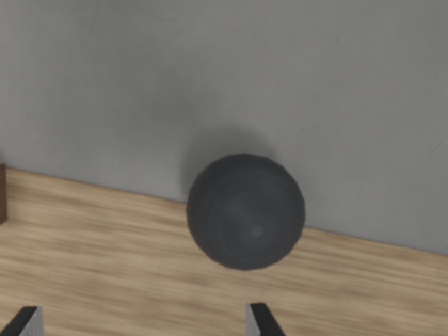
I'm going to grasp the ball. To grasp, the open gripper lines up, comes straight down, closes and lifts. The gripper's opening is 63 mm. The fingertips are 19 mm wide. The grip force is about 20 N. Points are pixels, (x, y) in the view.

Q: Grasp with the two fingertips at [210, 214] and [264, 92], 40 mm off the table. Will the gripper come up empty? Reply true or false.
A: true
